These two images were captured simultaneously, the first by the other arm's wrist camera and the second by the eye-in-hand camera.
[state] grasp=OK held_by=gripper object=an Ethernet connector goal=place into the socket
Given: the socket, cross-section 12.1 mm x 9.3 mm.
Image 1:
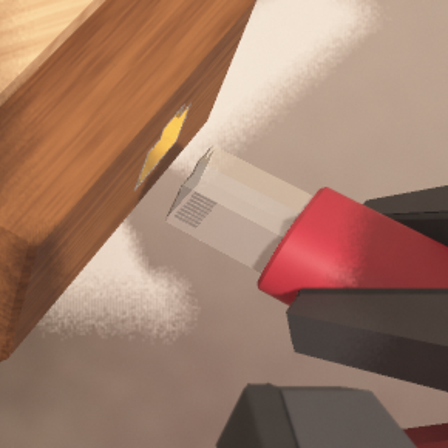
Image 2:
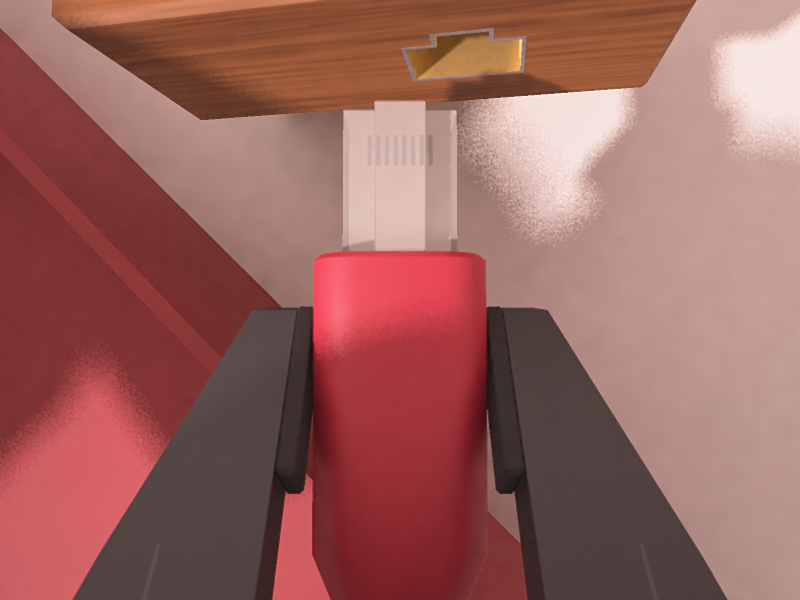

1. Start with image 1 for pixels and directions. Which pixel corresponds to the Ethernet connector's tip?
(190, 184)

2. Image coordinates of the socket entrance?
(162, 146)

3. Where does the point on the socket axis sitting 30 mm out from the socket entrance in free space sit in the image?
(354, 245)

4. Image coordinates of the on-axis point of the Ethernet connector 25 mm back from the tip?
(358, 272)

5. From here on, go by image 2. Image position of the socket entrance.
(465, 60)

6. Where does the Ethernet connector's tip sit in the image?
(400, 119)

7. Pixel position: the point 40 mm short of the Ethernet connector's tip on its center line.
(400, 494)

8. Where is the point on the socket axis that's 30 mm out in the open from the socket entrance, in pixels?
(466, 329)

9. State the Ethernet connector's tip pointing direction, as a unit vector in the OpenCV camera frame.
[0.00, -1.00, 0.04]

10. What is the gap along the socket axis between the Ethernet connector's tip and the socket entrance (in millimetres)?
7.3 mm

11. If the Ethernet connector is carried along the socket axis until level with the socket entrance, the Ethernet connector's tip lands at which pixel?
(400, 54)

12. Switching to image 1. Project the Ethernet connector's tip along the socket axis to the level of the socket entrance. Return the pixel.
(144, 160)

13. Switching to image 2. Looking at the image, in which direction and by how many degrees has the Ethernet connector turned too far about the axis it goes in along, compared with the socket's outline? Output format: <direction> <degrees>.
clockwise 11

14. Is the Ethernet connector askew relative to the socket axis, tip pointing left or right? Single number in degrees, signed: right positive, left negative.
0

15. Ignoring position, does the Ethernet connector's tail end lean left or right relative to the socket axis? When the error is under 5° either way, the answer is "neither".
neither

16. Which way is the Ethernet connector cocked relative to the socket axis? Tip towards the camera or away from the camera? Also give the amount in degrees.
0°

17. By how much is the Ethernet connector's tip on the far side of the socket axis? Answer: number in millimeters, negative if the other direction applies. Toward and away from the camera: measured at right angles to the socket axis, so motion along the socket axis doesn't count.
-1.9

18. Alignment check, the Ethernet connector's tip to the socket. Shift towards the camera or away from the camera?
away

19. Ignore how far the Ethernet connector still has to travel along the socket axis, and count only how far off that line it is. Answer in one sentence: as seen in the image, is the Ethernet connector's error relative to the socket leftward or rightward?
Its error is leftward.
